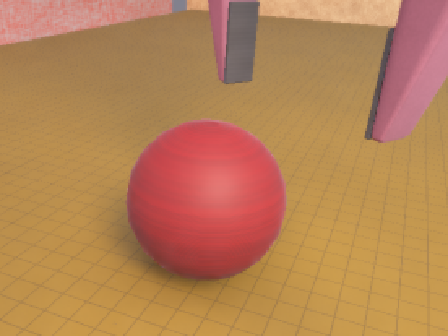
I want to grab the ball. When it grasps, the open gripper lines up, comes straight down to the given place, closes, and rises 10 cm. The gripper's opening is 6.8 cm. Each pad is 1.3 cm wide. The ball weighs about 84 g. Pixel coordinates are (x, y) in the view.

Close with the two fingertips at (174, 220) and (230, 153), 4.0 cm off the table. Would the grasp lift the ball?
Yes
